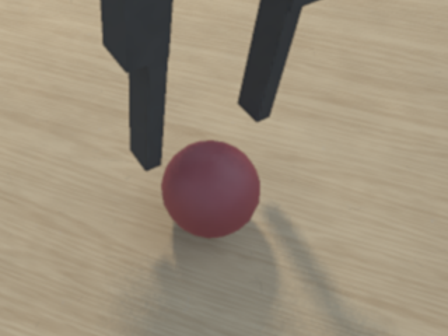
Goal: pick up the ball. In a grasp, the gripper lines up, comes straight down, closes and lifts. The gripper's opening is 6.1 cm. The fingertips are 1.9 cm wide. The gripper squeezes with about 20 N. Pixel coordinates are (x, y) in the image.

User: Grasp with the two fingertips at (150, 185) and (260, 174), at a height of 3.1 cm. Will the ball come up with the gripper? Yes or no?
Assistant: Yes
